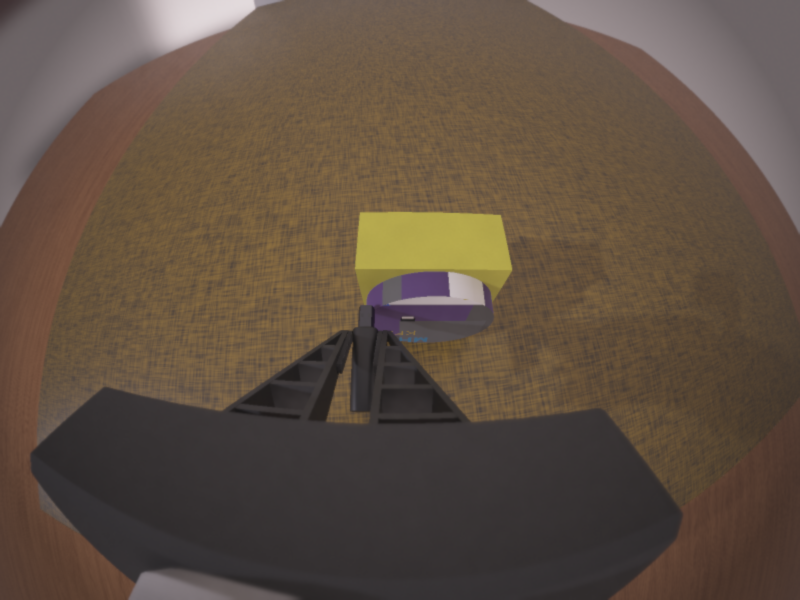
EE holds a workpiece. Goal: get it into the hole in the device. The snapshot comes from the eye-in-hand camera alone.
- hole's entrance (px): (407, 318)
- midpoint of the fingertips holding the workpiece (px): (365, 334)
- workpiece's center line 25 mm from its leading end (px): (364, 355)
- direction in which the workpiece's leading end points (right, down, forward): [0.00, -0.91, 0.42]
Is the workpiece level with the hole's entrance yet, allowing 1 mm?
yes
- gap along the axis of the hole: 0.2 mm
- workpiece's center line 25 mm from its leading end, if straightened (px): (364, 355)
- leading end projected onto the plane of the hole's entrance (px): (366, 307)
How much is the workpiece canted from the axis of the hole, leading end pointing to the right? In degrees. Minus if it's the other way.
-0.1
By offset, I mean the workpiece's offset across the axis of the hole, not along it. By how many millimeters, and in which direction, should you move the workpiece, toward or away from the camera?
15.3 mm away from the camera
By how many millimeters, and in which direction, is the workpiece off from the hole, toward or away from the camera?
15.3 mm toward the camera
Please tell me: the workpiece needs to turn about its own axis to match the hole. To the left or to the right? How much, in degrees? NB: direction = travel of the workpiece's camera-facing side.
Unclear from this view: probably between 23.0° left and 7.0° right. I'd look again from closer, or from another side.
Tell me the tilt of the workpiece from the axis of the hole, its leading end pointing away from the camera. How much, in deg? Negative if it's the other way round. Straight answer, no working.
-0.1
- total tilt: 0.1°
